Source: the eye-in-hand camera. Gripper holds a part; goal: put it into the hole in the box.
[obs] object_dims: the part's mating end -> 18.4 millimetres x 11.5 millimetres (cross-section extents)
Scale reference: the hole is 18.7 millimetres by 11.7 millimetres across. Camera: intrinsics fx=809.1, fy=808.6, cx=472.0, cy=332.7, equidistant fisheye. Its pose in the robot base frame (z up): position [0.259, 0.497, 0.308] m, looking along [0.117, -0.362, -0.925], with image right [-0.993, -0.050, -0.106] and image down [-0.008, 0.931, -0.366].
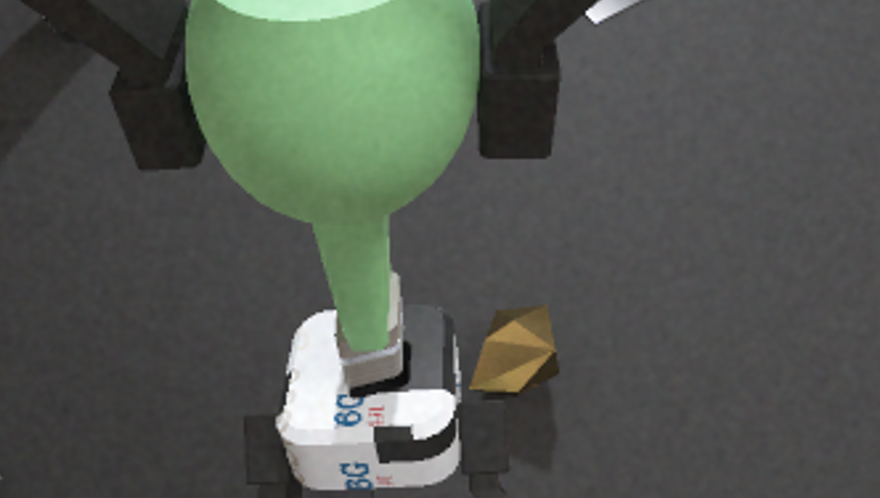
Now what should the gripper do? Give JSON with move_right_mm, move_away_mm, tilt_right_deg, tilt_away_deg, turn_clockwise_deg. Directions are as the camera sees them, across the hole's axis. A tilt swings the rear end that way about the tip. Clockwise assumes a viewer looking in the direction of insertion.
{"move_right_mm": 0.6, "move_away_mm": -2.2, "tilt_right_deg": -1, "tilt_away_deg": 17, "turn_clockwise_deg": 0}

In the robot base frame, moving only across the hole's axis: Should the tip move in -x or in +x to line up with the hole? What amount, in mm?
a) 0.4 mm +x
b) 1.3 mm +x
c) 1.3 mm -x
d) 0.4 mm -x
c

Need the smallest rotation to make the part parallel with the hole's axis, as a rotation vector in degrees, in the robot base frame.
[15, 6, 3]

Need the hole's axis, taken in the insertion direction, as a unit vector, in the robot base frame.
[0.00, 0.46, -0.89]

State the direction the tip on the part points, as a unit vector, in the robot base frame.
[0.11, 0.20, -0.97]

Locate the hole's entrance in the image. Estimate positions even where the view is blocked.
(381, 364)

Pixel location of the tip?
(375, 349)

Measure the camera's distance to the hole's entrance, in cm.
16.5 cm

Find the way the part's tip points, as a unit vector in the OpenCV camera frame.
[-0.02, 0.55, 0.84]

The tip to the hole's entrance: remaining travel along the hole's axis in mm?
2.2 mm

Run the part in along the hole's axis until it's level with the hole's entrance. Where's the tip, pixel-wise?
(376, 357)

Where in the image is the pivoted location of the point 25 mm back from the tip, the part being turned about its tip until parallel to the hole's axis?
(355, 249)
